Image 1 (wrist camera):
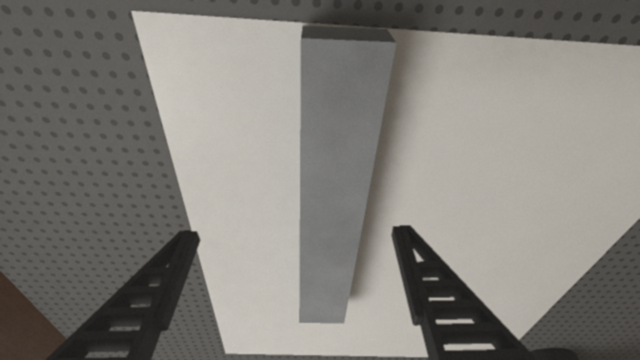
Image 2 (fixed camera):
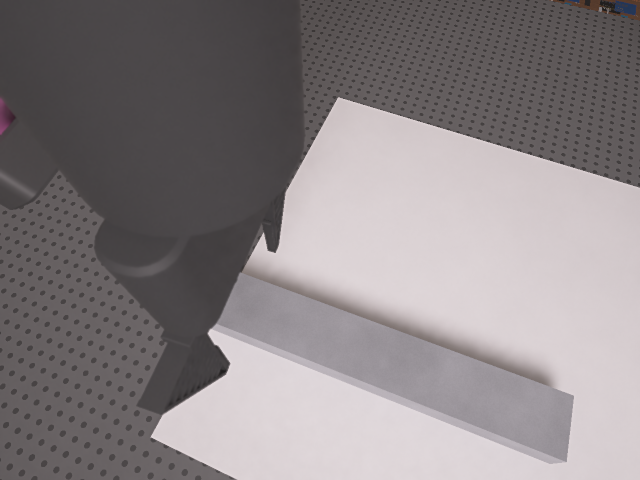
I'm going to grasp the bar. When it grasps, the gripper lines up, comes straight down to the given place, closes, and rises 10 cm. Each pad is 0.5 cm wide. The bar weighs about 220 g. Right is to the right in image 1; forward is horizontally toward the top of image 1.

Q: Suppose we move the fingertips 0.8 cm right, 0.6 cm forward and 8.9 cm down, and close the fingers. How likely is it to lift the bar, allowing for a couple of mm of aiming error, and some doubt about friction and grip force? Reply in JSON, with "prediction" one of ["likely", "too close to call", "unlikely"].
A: {"prediction": "too close to call"}

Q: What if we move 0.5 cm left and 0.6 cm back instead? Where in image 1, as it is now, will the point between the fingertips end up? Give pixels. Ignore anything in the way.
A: [282, 243]

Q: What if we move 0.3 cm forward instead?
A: [294, 227]
